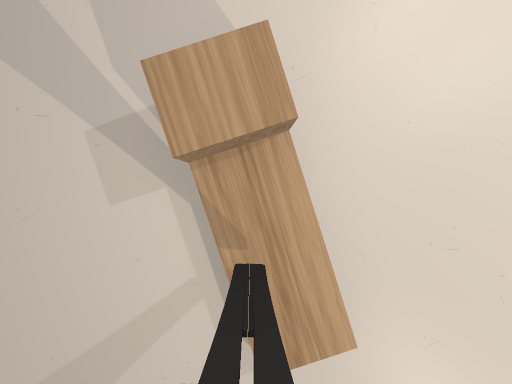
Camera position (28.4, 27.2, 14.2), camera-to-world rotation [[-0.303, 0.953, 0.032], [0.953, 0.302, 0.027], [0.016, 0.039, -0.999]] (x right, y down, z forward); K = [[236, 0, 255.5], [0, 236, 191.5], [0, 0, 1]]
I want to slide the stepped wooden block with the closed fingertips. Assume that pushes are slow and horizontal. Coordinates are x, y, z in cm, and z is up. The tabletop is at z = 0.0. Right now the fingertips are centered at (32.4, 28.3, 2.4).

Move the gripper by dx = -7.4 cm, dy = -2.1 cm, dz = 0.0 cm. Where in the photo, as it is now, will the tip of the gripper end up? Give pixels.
(253, 113)

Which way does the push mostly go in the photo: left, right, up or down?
up

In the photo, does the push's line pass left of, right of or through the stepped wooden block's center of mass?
Through it

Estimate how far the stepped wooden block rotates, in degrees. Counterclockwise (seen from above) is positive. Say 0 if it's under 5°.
0

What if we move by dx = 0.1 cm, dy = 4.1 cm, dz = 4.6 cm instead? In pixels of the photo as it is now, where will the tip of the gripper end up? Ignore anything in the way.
(371, 359)

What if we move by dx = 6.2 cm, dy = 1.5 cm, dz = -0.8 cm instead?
(242, 375)

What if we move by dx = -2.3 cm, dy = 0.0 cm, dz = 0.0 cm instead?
(263, 223)

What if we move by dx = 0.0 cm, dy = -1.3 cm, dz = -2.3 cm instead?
(229, 246)
